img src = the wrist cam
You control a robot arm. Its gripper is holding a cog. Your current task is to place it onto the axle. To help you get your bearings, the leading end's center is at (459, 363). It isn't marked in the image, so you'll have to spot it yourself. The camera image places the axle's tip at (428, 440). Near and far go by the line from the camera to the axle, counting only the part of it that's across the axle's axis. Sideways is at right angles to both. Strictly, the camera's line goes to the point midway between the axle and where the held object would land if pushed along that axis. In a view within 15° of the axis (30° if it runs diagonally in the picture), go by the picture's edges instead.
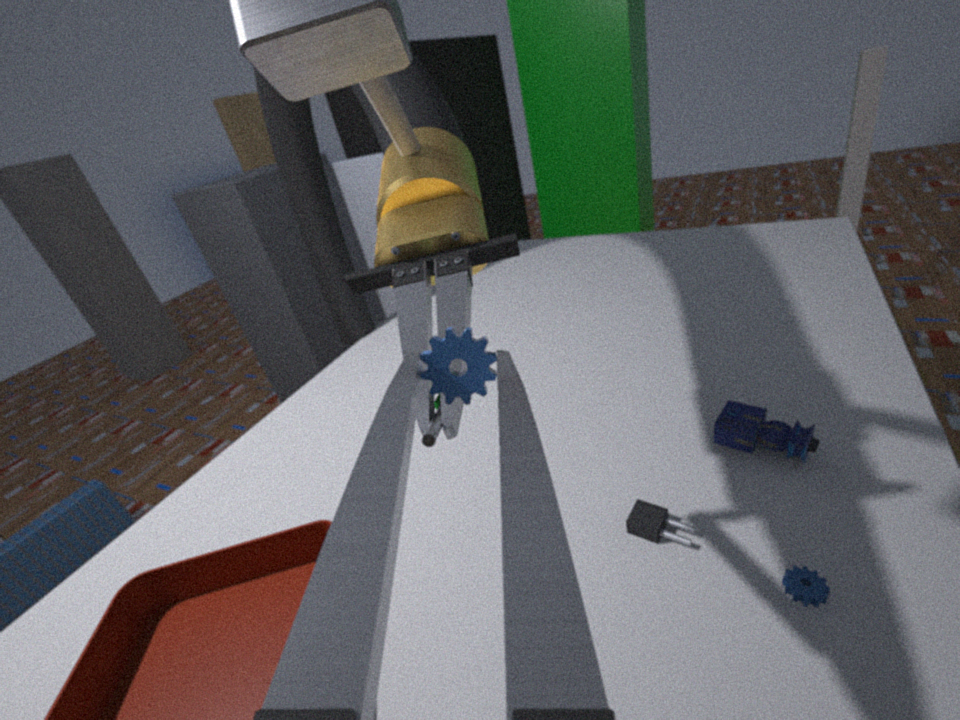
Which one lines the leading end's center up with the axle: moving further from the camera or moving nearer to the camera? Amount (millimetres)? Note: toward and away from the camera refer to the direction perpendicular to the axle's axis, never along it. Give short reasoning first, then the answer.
Leading end at (459, 363), axle at (428, 440)
Gap along the axis ≈ 5.1 mm
Pushed straight on, it lands at (461, 360)
Its miss has a component of 85.8 px nearer to the camera
Scale that way ≈ 2.76 px/mm
Offset = 85.8 / 2.76 = 31.1 mm
Answer: Further, 31.1 mm
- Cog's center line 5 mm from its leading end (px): (458, 366)
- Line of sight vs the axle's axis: 22°
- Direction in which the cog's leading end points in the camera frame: [0.01, -0.16, 0.99]
